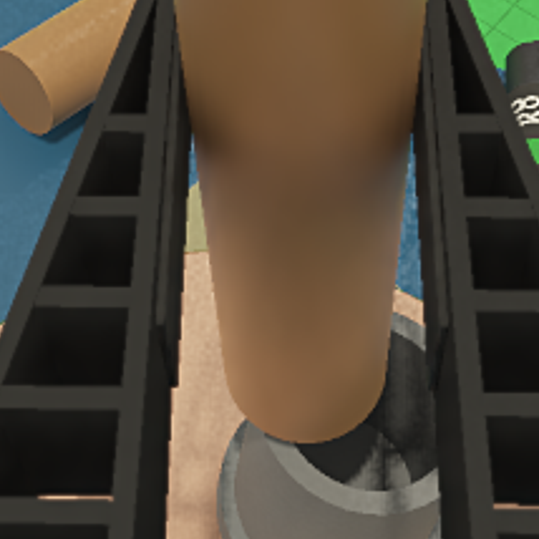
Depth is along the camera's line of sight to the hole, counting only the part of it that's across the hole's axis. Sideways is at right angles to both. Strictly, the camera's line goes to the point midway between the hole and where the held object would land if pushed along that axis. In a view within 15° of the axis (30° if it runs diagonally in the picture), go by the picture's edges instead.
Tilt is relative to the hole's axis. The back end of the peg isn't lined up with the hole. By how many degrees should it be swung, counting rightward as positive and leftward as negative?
+6°
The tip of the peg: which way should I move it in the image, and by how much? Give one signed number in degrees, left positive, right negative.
6°
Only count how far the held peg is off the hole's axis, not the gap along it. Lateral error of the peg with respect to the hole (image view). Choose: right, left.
Left
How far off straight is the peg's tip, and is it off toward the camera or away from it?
8°, away from the camera
